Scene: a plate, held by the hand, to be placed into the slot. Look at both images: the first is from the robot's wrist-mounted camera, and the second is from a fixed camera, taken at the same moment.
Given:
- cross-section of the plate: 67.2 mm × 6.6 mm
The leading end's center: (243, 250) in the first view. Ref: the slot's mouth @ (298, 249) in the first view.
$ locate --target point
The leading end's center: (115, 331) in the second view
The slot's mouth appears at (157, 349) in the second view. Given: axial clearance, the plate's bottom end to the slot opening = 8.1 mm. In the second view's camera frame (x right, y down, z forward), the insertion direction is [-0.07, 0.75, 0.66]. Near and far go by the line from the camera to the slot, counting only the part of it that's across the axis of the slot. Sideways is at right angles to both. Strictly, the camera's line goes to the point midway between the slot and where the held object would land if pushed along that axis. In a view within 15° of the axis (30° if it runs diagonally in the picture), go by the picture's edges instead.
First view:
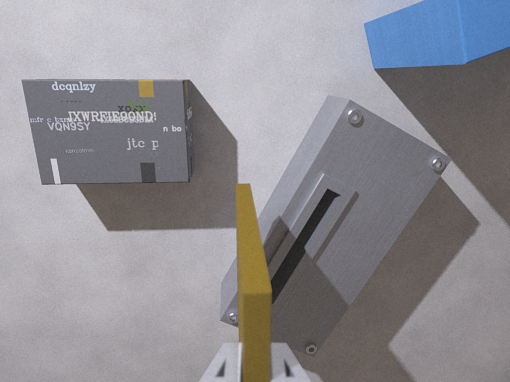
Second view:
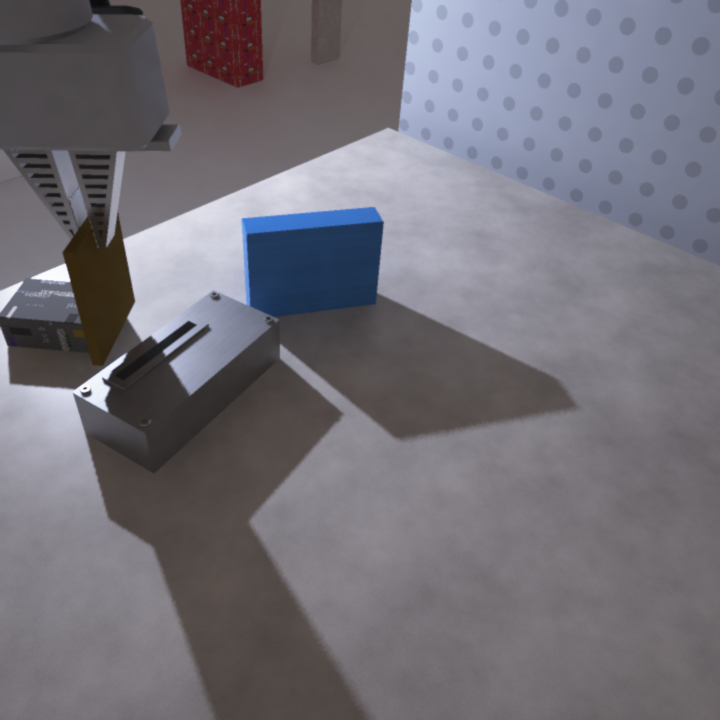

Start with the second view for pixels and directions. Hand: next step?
Roll the plate 28° clockwise, as seen from its rear end. Move the plate 2.4 cm right and 1.5 cm toward the camera. Then push it straight in.
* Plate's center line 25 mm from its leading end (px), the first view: (246, 279)
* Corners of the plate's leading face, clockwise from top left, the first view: (235, 183), (250, 183), (250, 310), (237, 310)
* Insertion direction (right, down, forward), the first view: [-0.07, -0.31, 0.95]
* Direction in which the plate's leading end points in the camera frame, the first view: [-0.07, -0.31, 0.95]
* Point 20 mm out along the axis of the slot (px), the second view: (153, 325)
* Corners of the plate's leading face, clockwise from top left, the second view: (126, 301), (135, 301), (103, 366), (92, 365)
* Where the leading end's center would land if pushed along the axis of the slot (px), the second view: (117, 341)
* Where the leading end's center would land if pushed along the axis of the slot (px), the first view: (242, 243)

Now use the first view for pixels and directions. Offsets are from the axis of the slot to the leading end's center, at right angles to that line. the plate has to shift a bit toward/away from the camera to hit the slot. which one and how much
away, 11 mm

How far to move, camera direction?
11 mm away from the camera.
